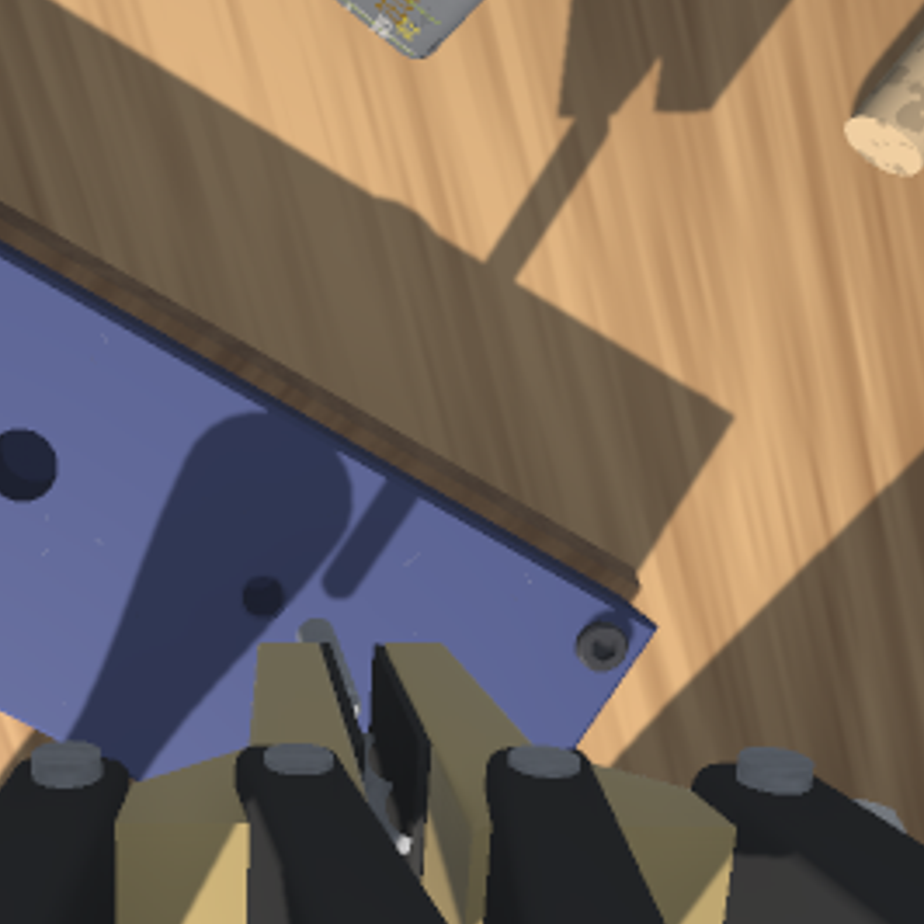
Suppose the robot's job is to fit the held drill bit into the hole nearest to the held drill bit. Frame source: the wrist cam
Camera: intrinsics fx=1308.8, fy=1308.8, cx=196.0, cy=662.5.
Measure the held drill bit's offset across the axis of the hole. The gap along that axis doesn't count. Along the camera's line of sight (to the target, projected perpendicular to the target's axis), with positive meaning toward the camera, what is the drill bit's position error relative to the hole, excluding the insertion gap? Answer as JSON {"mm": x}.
{"mm": -4.7}

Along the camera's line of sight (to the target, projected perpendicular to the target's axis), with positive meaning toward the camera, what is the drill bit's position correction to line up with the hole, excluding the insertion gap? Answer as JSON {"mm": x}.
{"mm": 4.7}

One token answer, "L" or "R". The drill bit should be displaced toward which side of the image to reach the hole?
L

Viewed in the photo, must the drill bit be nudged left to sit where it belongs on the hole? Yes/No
Yes

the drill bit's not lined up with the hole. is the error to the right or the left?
to the right
